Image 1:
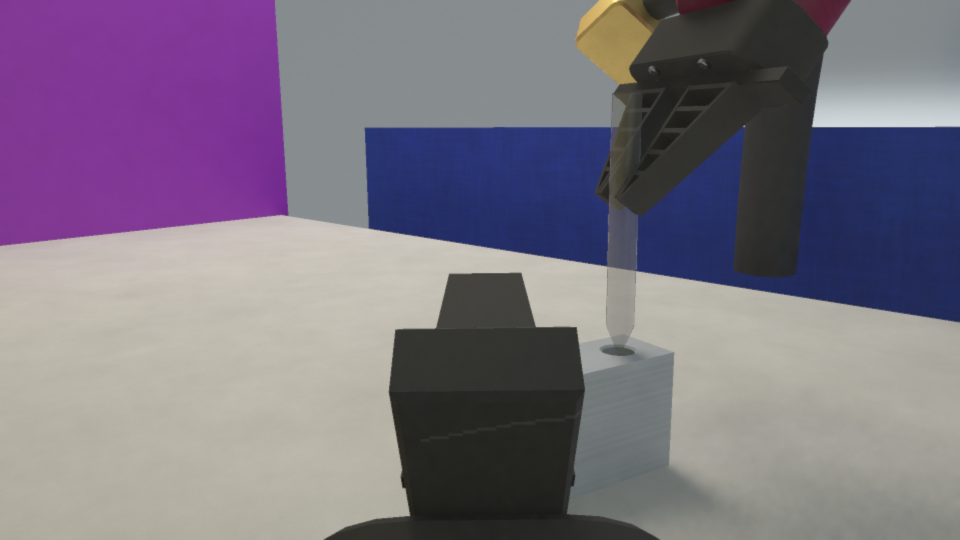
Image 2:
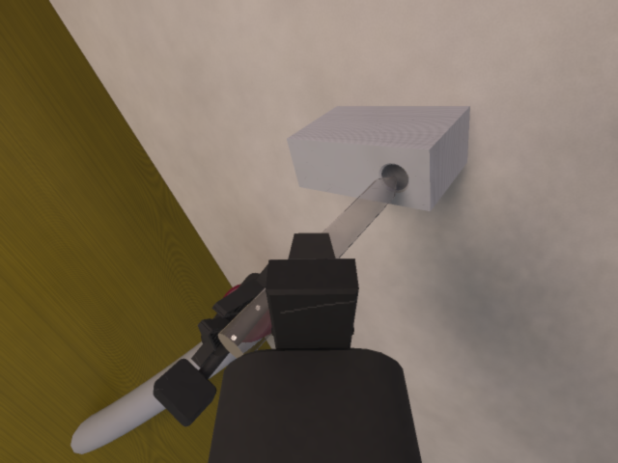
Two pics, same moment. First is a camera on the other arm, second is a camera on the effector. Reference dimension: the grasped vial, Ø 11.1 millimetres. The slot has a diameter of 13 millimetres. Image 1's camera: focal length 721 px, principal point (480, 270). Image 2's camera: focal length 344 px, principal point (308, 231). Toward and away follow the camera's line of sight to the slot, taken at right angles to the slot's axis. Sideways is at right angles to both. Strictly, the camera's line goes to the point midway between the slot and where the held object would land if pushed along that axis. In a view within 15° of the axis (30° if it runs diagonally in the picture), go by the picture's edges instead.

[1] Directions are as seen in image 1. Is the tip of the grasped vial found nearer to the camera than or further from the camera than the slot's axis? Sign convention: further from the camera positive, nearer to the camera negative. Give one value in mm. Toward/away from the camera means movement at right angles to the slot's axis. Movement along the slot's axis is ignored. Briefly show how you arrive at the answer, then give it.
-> Image 1: tip at (619, 349), slot at (618, 349)
Image 2: tip at (394, 178), slot at (393, 178)
Let g be the gap along the axis, d the offset away from image 1's camera, and s the offset to the right in image 1
s ≈ 0.3 mm
In image 1 it looks 0.2 mm out along the axis: 0.95 g + 0.31 d = 0.2
In image 2 it looks 0.0 mm out along the axis: 0.64 g - 0.77 d + 0.01 s = 0.0
Solving: g = 0.2 mm, d = 0.1 mm
Answer: 0.1
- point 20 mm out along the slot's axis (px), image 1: (619, 301)
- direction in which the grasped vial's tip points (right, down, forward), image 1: [0.01, 0.98, 0.20]
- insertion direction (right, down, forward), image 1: [0.01, 0.98, 0.20]
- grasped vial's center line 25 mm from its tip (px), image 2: (365, 208)
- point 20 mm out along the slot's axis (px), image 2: (371, 201)
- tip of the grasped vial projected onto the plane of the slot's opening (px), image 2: (394, 178)
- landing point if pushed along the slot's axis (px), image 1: (619, 349)
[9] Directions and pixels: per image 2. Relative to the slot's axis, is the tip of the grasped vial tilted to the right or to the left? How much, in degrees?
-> 0 degrees
